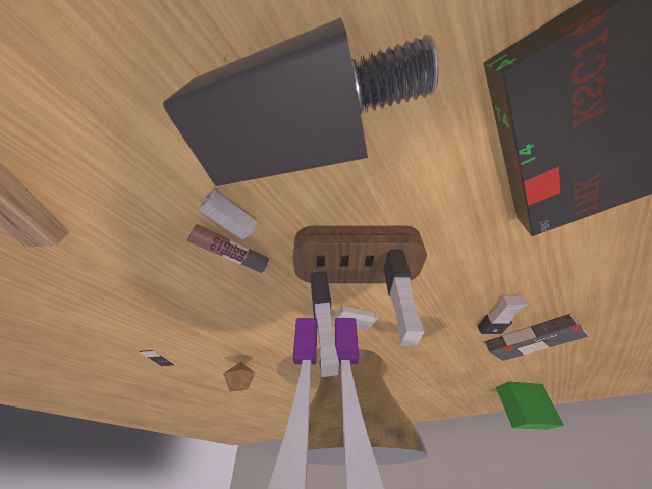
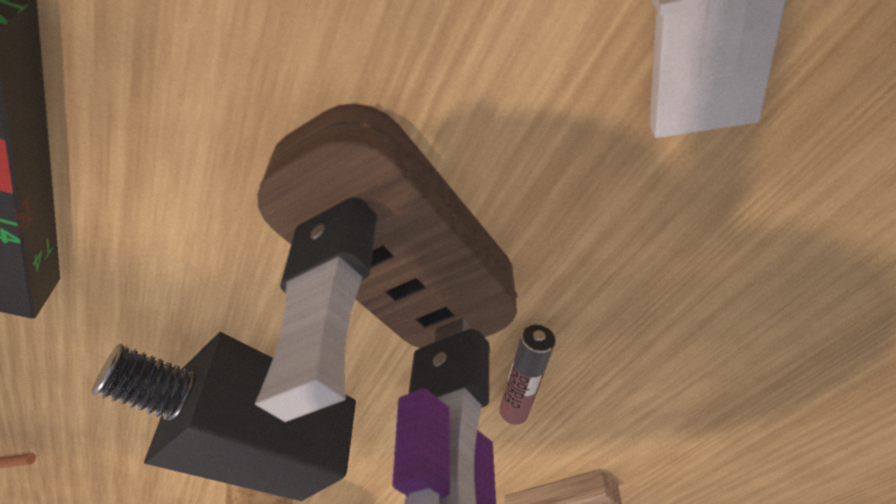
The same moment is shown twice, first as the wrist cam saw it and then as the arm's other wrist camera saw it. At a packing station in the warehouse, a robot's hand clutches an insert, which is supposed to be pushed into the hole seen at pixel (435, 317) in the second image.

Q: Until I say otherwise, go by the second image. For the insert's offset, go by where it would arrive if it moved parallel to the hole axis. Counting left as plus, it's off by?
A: -4.6 mm
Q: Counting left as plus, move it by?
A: 4.6 mm
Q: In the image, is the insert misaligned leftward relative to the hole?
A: No
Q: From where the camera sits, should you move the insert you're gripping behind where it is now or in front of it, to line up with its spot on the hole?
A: Behind
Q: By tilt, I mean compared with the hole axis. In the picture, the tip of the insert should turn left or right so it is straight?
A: left
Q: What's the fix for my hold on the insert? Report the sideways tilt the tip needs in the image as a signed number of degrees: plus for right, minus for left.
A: -4°
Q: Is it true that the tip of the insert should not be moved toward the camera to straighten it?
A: No
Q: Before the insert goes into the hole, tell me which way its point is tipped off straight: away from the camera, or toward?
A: Away
